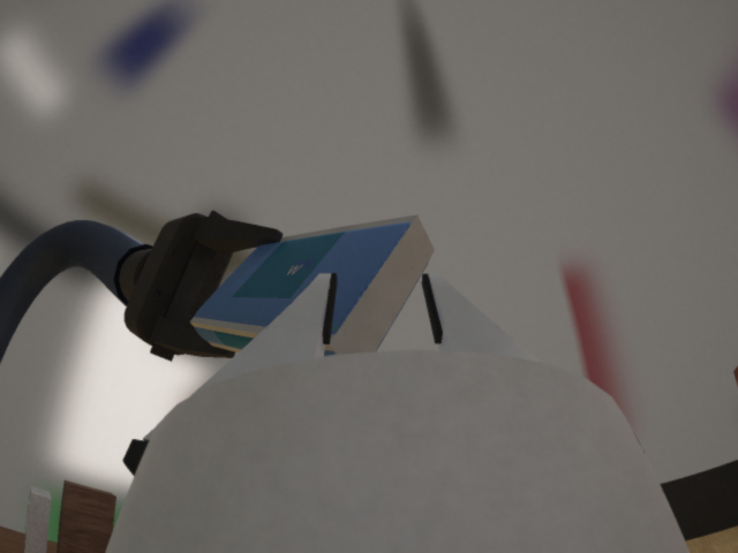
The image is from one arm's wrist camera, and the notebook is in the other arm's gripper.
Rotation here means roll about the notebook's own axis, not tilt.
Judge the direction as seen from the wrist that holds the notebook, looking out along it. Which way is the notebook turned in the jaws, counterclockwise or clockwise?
Counterclockwise
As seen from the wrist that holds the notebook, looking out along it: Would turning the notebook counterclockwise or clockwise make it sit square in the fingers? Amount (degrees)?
22° clockwise
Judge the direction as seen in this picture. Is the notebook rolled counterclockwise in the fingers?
No
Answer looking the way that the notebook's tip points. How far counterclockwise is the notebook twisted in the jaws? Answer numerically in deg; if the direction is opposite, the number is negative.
22
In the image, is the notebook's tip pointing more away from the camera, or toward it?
Toward
